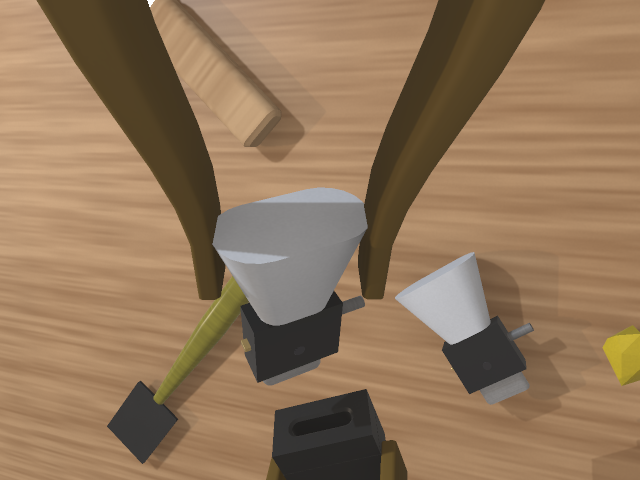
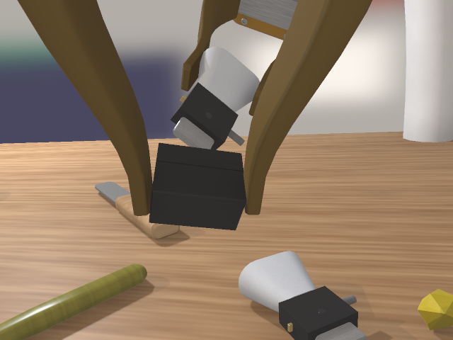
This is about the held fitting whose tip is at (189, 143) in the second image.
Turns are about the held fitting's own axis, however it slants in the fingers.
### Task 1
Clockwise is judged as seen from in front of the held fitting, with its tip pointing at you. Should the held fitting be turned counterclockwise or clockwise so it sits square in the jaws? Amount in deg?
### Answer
24.0° counterclockwise

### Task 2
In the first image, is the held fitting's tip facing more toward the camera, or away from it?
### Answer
Away

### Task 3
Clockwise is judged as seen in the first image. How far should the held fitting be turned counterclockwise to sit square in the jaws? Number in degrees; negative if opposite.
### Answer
-24.0
